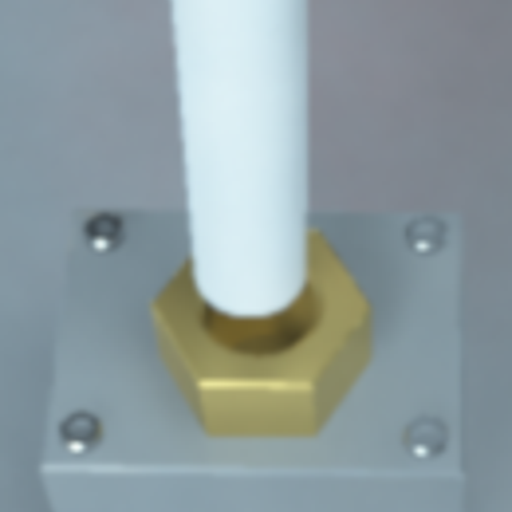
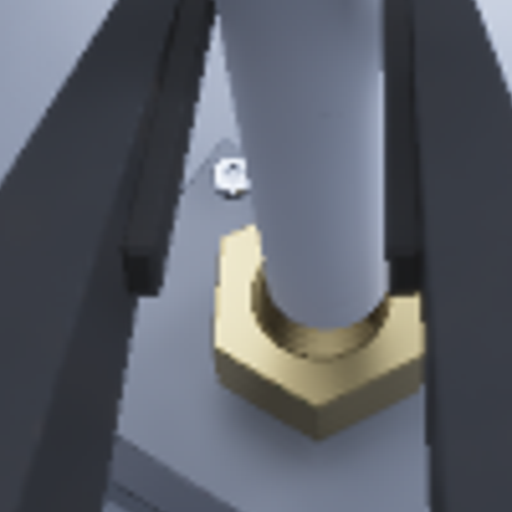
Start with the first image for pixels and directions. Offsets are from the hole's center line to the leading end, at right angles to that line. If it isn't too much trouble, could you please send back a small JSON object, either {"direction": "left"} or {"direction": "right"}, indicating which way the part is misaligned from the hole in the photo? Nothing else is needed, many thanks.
{"direction": "left"}
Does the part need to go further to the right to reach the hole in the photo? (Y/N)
Y
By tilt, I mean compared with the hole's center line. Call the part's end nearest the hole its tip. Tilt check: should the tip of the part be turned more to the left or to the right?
right
